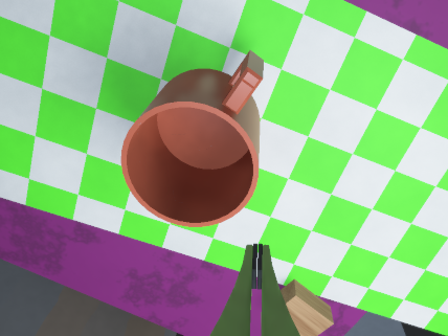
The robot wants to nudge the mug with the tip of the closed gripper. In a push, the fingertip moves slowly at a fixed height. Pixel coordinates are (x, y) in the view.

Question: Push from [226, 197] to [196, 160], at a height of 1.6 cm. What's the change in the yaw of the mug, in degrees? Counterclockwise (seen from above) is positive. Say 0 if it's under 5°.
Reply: -23
